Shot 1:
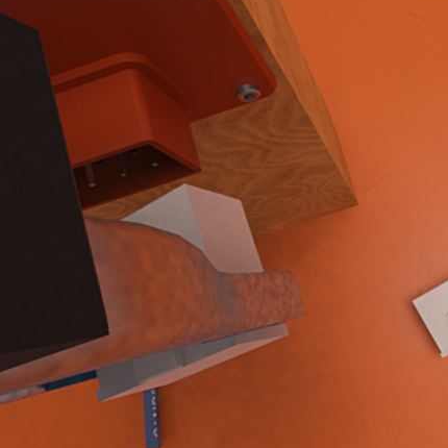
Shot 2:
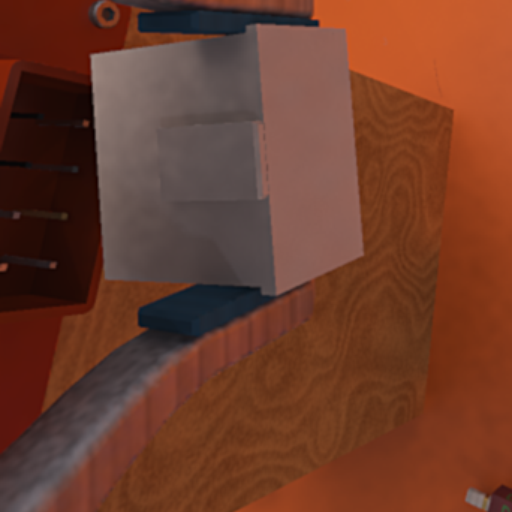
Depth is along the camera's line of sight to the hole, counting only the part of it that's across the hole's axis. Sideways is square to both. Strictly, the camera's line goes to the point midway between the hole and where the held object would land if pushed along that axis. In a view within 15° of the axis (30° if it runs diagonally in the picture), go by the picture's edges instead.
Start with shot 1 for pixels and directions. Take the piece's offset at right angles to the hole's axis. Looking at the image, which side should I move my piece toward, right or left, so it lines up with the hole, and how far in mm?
Left, 7 mm
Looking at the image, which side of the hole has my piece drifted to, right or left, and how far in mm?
Right, 7 mm
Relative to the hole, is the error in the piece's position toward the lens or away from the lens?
Away from the lens
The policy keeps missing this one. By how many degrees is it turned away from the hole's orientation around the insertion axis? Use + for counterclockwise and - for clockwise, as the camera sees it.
14°
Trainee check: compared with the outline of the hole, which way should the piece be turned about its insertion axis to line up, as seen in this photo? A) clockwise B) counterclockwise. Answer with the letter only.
A
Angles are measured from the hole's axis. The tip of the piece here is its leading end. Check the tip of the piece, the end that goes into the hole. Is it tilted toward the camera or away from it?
Away from it
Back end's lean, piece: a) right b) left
a
